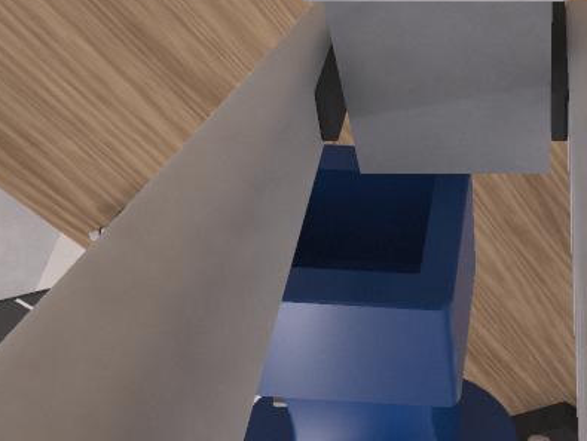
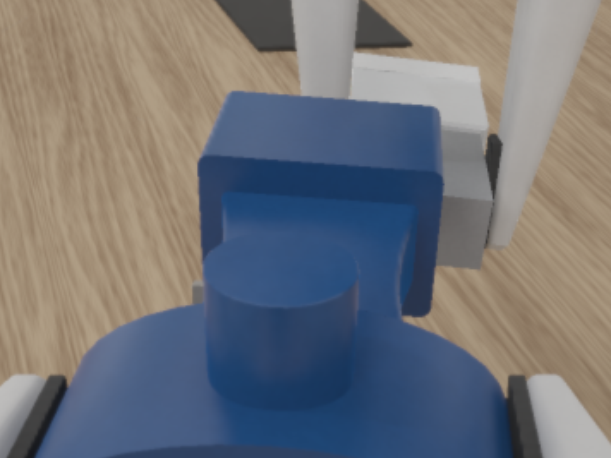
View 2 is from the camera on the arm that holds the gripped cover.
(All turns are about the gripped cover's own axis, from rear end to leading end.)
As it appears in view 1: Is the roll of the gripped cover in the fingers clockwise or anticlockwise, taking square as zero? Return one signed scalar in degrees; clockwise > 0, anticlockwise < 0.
-4
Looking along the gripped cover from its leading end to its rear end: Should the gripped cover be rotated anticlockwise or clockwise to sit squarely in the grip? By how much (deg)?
Clockwise, 4°
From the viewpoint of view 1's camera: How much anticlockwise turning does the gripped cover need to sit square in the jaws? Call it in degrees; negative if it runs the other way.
-4
